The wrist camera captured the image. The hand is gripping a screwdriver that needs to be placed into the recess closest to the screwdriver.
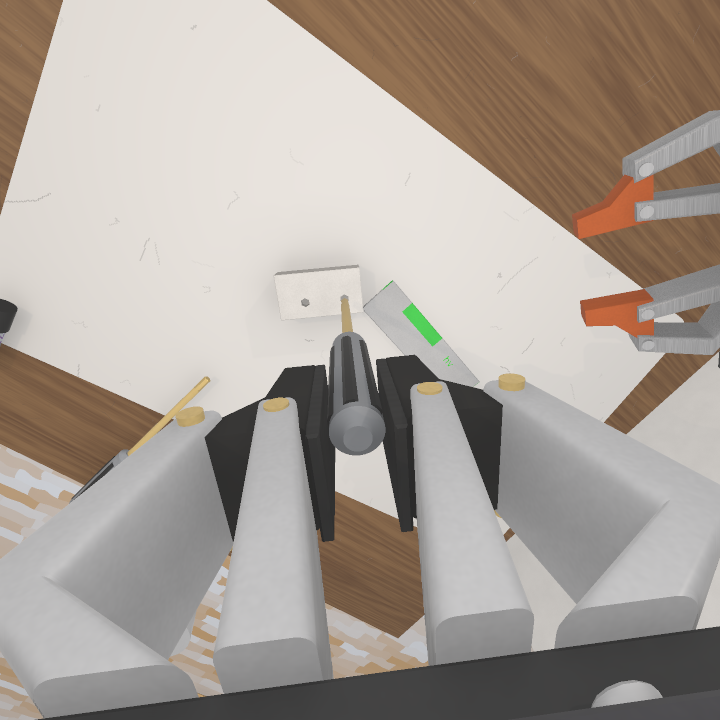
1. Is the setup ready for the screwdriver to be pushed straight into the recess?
Yes. It's lined up and straight, so guide it straight in.

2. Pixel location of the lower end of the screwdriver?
(344, 301)

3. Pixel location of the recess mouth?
(344, 298)

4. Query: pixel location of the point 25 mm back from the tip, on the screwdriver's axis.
(345, 311)

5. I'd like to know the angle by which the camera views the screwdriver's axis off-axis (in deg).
11

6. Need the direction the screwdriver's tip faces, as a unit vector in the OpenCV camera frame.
[-0.07, -0.35, 0.94]

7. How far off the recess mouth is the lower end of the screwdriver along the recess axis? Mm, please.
Can't tell exactly when looking along the axis: probably 5 to 29 mm. A look from the side would help.

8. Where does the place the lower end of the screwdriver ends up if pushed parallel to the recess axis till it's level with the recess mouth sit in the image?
(344, 298)

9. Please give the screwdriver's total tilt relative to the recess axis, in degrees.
0
